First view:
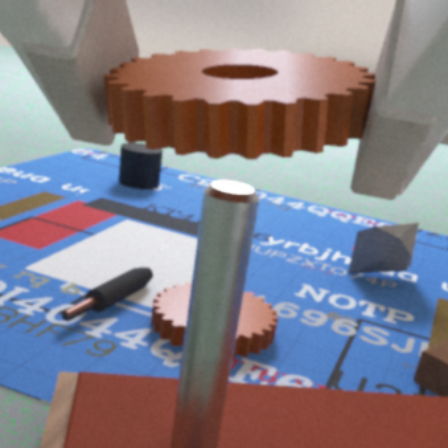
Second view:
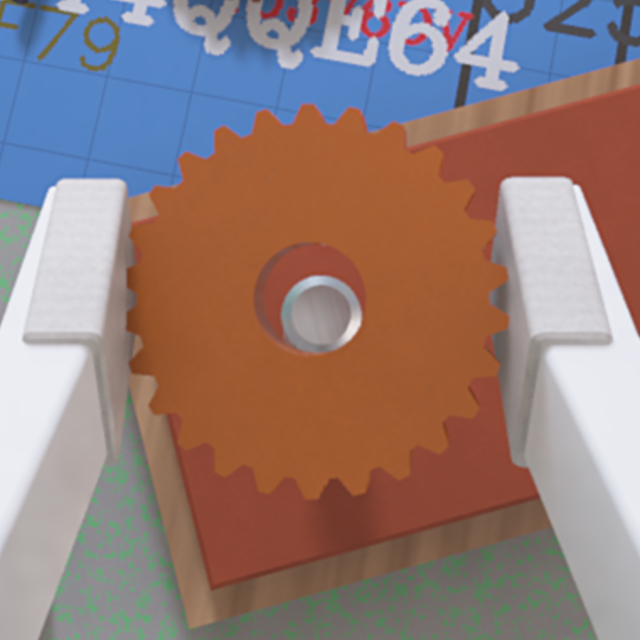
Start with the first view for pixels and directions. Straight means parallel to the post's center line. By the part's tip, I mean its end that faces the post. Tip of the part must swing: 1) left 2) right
1
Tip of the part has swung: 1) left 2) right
2
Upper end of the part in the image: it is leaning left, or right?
left
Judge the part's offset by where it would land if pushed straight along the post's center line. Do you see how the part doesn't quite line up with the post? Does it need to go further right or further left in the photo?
It needs to go further right.
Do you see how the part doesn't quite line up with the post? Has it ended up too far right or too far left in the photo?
It's ended up too far left.
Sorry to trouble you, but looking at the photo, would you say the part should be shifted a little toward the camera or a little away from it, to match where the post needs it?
toward
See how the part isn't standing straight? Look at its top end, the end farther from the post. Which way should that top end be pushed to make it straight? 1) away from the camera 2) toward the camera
1
